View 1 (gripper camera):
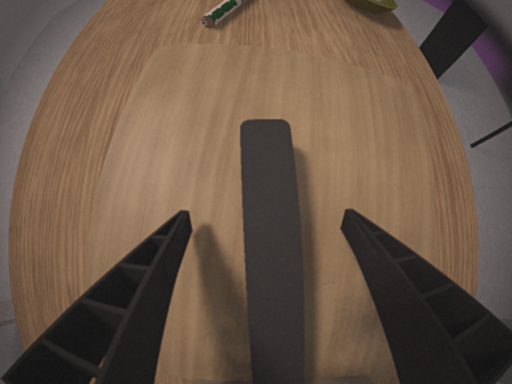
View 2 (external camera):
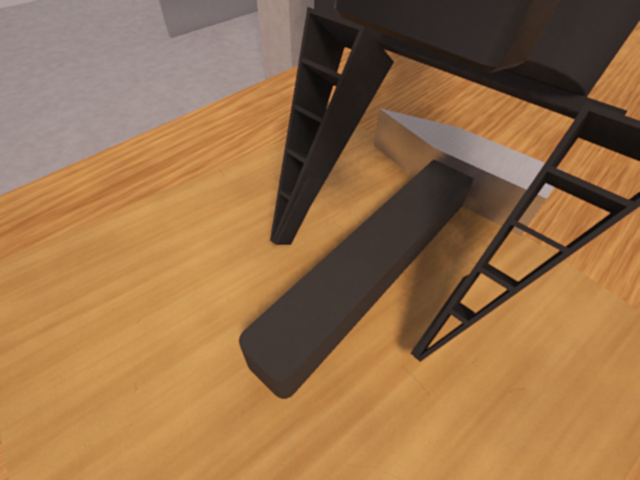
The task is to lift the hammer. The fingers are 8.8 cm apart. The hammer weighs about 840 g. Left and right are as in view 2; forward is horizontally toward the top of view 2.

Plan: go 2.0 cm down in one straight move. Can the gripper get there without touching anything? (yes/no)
no
